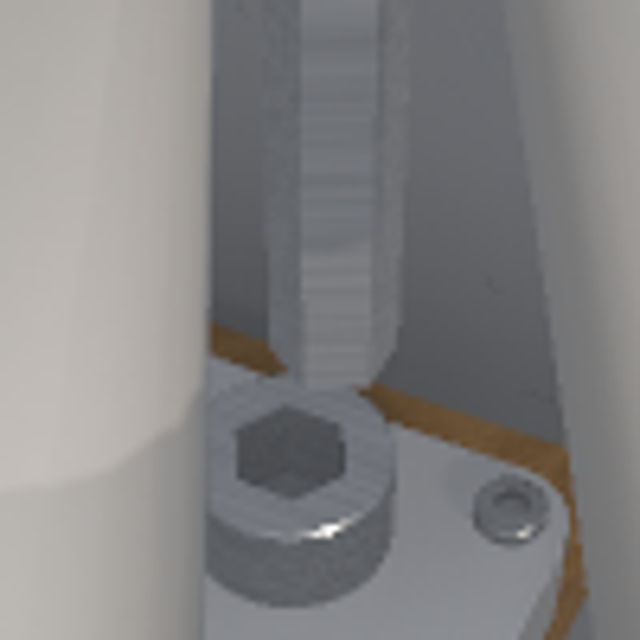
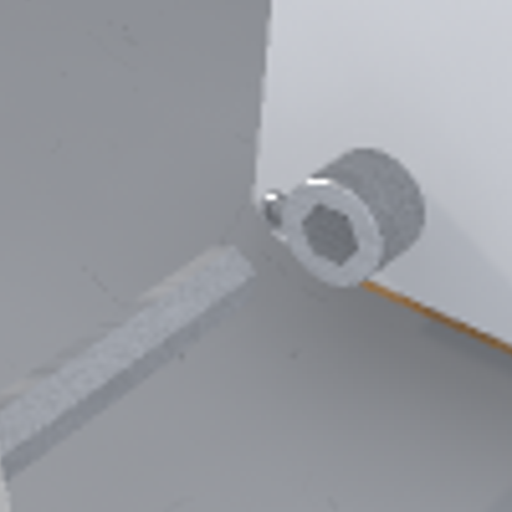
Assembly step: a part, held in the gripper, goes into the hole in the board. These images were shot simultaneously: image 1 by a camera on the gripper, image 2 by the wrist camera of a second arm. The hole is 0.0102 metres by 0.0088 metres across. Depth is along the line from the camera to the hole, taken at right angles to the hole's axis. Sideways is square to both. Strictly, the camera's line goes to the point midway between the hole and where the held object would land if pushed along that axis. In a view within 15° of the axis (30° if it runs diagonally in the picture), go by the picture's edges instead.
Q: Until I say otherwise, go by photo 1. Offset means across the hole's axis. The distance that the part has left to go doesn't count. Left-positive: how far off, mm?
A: -3 mm

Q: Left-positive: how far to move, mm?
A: 3 mm

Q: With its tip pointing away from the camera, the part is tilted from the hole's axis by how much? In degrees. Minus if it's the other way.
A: 0

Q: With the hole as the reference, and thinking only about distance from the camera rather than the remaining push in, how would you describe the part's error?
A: Closer to the camera than the target

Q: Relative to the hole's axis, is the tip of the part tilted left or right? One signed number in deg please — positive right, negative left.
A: 0
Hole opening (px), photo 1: [290, 452]
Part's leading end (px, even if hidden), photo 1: [333, 350]
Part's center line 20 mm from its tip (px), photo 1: [335, 184]
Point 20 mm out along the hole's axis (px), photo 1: [288, 312]
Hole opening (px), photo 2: [329, 234]
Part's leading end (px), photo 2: [233, 272]
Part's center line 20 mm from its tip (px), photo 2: [145, 335]
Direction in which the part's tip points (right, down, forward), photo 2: [0.62, -0.45, 0.64]
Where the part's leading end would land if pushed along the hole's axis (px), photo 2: [307, 219]
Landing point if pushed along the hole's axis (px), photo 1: [332, 476]

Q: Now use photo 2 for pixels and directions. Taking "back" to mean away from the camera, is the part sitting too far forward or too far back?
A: too far back

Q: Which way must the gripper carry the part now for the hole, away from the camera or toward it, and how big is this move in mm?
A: Toward the camera, 2 mm.
